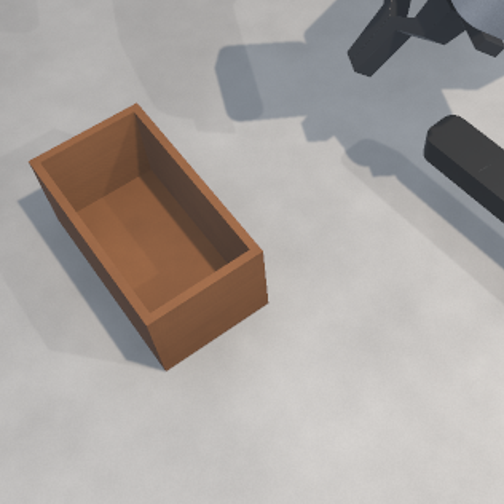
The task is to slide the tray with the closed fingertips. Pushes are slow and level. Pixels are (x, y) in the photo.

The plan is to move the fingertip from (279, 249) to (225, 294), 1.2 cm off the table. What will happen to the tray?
It slides, and turns clockwise by about 15° (seen from above).
